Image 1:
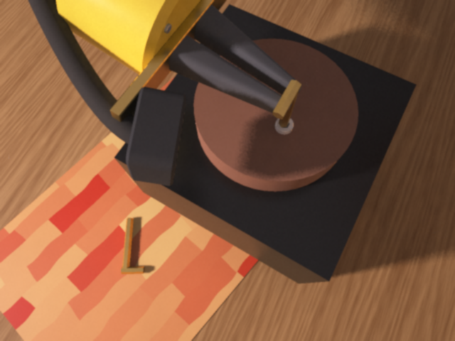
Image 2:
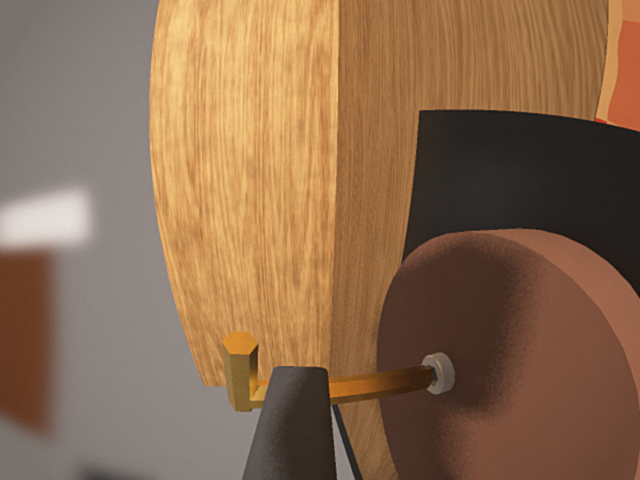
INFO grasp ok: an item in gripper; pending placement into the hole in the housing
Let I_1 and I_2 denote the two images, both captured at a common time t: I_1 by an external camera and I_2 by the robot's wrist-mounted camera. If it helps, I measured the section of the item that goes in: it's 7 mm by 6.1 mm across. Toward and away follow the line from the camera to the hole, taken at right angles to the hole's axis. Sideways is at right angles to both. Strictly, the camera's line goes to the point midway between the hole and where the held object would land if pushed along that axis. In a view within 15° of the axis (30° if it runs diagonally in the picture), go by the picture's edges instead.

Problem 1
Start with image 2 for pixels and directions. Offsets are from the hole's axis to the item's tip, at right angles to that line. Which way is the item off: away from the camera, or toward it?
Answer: toward
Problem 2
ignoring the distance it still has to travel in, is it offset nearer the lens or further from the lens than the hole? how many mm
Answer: nearer the lens, 2 mm
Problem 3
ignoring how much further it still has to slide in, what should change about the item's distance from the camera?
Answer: make it farther
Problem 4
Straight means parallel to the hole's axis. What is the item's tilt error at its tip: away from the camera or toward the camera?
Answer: The tip is off by 7° away from the camera.
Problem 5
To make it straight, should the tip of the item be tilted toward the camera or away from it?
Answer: The tip should be tilted 7° toward the camera.
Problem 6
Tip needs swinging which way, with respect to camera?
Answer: Toward the camera.
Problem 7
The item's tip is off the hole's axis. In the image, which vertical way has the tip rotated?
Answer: Down
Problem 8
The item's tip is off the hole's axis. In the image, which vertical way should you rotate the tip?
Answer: Up
